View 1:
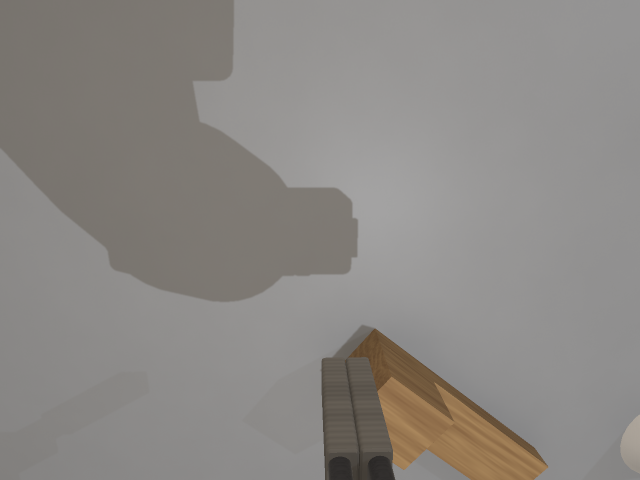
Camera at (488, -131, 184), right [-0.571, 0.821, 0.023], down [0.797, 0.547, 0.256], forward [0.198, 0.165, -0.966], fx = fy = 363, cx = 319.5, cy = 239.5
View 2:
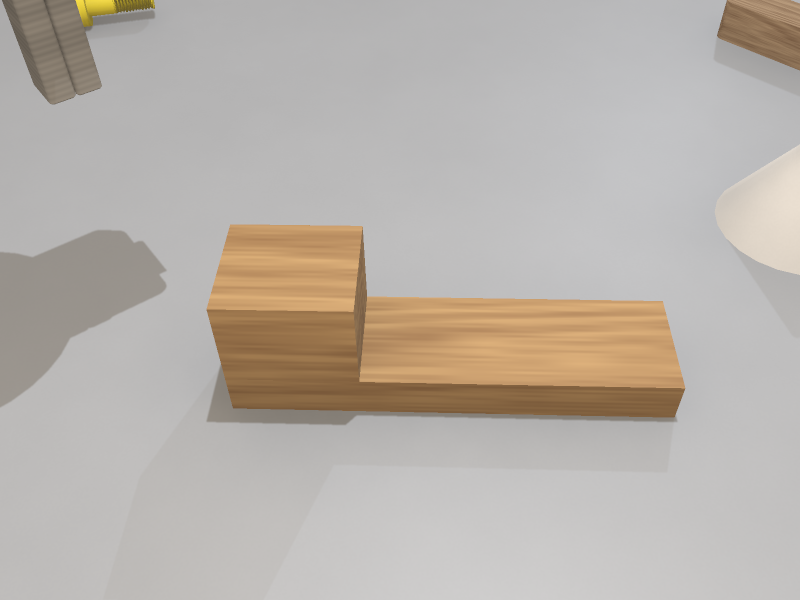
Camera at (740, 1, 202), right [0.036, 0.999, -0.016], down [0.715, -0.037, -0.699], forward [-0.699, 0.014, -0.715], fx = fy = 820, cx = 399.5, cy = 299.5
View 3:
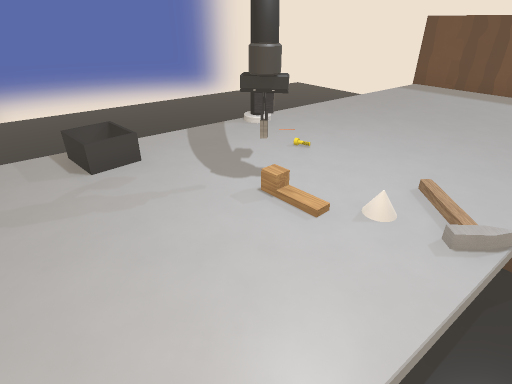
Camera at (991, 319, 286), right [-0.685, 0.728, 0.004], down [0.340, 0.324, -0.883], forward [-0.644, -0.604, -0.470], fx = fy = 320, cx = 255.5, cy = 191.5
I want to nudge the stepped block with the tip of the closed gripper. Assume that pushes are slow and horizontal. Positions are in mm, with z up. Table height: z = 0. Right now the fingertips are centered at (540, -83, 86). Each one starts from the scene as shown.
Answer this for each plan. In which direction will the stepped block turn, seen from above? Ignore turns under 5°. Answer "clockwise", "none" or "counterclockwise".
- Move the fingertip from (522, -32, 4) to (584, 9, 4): counterclockwise
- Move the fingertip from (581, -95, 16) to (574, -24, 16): none
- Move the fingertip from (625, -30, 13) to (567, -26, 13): clockwise
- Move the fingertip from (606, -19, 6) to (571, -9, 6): clockwise
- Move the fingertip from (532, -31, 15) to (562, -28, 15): counterclockwise
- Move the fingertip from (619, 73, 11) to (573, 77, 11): counterclockwise
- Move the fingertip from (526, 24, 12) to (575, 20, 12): clockwise
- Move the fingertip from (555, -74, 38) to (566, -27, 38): none
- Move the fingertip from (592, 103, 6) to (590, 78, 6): none
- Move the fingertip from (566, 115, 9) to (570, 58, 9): none
